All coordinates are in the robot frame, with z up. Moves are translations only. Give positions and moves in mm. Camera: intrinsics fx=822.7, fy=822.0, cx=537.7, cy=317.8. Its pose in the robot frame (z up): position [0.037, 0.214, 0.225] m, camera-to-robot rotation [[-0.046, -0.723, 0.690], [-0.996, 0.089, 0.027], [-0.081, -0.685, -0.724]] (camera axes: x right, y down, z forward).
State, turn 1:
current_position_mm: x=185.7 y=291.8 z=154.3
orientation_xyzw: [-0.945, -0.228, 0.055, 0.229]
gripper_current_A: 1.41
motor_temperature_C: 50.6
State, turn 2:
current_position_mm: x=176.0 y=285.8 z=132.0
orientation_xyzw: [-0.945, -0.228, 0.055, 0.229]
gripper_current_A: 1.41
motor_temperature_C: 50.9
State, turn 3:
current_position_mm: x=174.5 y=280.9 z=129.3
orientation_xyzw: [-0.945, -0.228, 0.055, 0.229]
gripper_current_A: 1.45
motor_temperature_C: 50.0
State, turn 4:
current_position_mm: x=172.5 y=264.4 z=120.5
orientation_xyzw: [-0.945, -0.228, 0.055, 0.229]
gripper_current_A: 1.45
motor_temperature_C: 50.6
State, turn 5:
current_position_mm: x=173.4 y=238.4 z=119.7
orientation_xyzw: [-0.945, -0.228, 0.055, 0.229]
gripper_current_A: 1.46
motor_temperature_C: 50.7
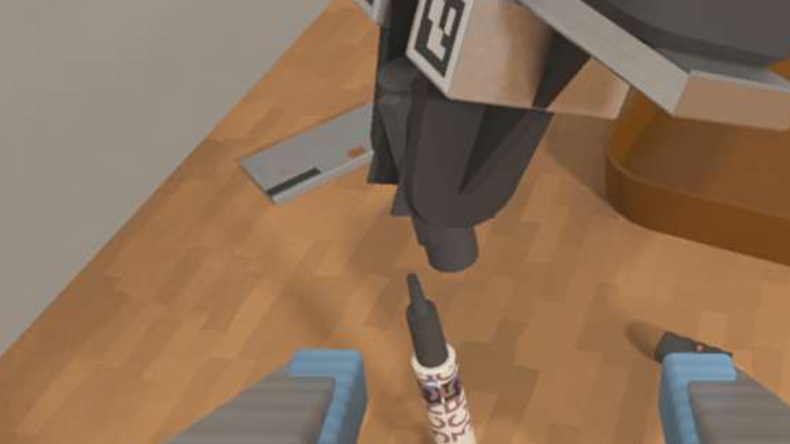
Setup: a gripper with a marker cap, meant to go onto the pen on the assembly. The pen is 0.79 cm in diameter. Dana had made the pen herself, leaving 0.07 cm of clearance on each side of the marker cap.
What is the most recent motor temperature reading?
50.7 C
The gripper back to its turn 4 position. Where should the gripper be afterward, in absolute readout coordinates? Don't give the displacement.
x=172.5 y=264.4 z=120.5
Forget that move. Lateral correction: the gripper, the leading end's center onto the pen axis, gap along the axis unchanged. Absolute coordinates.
x=168.1 y=247.7 z=119.7
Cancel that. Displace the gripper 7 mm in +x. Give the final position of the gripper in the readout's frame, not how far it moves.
x=180.4 y=238.4 z=119.7
